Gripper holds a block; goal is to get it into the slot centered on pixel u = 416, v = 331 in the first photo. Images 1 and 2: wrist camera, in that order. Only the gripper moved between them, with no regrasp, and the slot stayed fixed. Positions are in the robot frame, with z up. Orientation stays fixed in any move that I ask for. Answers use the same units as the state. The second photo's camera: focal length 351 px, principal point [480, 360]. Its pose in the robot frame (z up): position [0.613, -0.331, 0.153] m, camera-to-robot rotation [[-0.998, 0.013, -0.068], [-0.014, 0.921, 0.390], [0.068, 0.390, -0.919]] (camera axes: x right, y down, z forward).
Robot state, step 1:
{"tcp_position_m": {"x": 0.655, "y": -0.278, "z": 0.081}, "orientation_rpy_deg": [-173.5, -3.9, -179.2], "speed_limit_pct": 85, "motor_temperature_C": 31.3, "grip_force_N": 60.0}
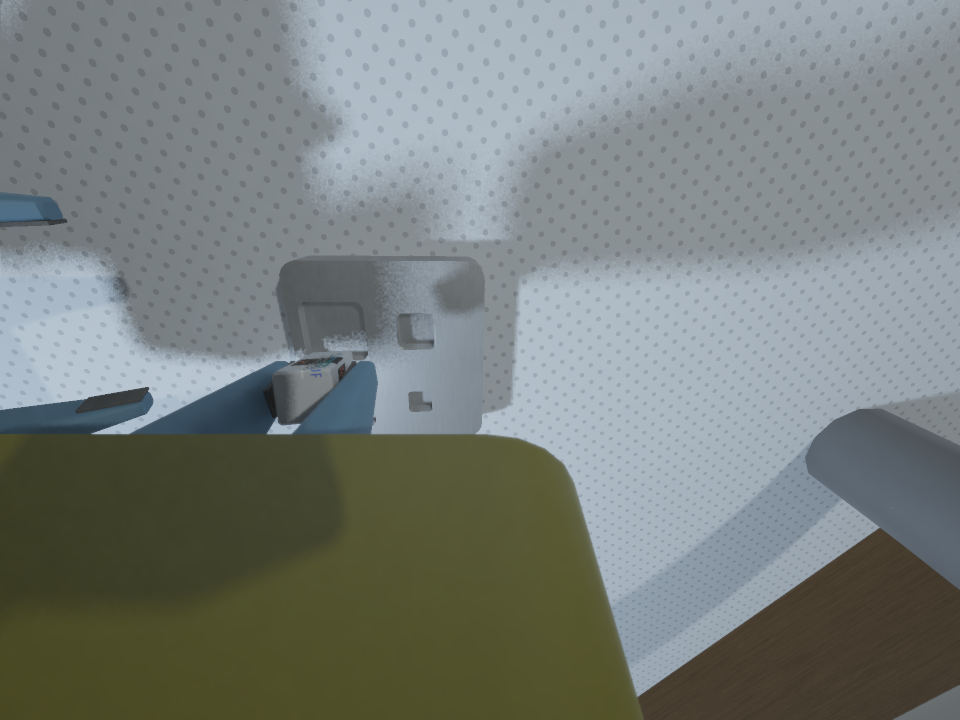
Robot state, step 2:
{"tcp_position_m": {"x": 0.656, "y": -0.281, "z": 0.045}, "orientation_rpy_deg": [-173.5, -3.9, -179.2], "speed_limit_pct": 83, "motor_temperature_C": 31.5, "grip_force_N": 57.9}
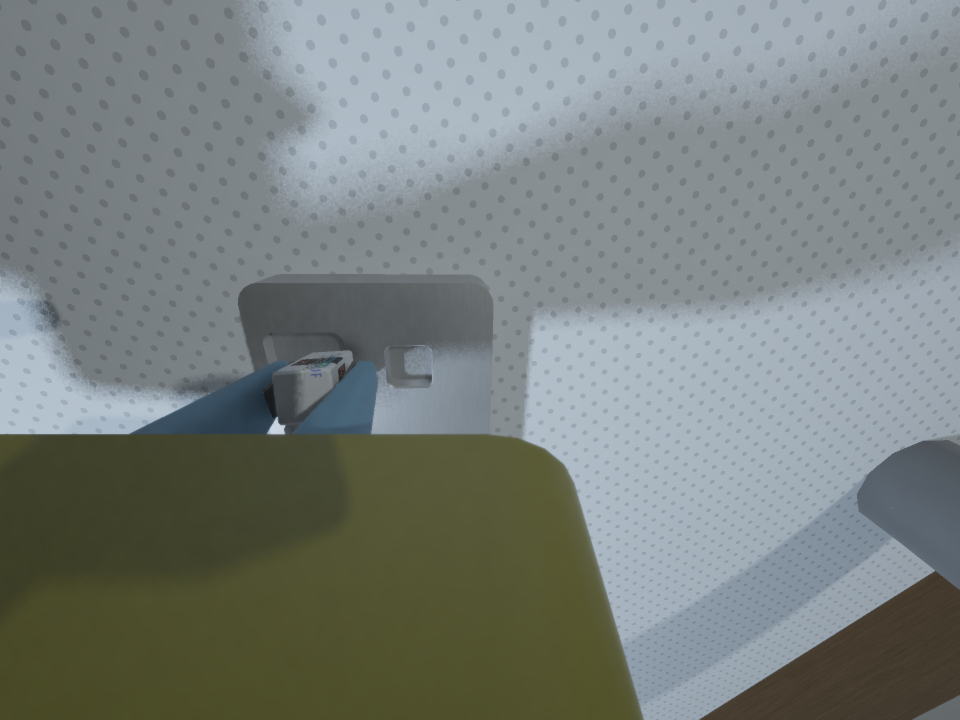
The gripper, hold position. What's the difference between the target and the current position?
{"x": 0.000, "y": 0.000, "z": 0.000}
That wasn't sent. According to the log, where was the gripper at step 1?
{"x": 0.655, "y": -0.278, "z": 0.081}
